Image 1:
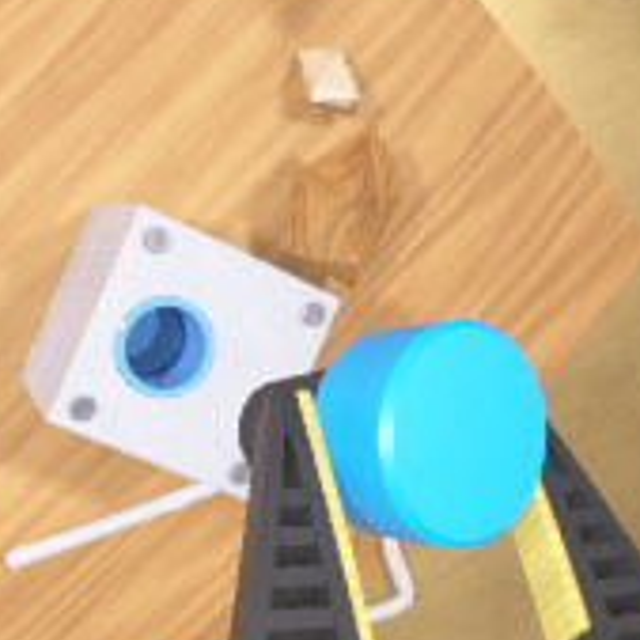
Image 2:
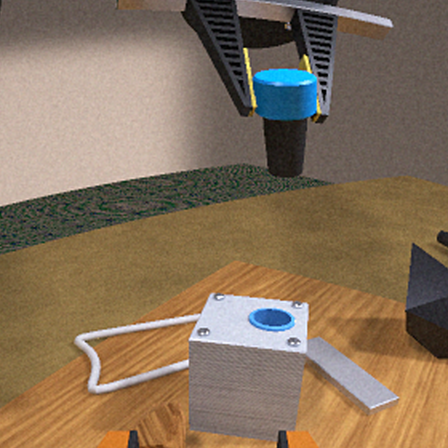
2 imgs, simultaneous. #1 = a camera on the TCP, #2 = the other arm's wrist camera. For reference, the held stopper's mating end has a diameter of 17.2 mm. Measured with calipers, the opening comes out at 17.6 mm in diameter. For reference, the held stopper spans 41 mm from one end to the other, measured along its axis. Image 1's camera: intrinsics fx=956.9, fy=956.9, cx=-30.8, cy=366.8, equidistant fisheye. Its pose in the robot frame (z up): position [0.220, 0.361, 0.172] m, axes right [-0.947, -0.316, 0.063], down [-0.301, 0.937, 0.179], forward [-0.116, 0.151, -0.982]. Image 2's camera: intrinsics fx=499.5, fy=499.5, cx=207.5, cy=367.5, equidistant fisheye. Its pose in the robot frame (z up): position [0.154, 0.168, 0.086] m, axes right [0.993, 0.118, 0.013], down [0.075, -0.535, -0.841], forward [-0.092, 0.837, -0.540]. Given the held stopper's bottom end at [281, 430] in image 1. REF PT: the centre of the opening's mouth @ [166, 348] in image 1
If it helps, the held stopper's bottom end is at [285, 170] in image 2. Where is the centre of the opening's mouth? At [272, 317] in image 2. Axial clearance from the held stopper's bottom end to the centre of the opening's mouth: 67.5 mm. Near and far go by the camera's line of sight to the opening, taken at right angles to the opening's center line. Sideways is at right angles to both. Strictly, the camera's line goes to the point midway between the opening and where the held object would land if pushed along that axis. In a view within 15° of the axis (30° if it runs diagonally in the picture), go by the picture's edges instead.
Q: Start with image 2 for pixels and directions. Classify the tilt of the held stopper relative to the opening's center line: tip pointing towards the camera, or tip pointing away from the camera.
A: away
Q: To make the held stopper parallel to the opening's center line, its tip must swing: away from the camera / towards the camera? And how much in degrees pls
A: towards, 15°
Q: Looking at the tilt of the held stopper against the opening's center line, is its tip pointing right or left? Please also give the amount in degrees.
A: right, 3°
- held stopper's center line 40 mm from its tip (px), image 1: [470, 434]
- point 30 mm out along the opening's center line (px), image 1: [210, 375]
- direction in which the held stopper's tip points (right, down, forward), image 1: [-0.20, 0.05, 0.98]
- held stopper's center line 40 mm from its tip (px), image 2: [284, 77]
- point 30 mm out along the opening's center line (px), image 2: [277, 255]
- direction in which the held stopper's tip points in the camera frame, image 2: [0.08, 0.68, 0.73]
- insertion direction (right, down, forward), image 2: [-0.01, 0.84, 0.54]
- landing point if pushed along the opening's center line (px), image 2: [274, 316]
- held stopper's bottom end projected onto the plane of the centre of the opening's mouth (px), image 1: [159, 351]
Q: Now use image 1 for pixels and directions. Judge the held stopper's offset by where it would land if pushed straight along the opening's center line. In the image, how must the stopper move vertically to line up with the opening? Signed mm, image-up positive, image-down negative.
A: +1 mm
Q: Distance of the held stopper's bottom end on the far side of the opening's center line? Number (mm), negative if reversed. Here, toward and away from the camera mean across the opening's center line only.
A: -1
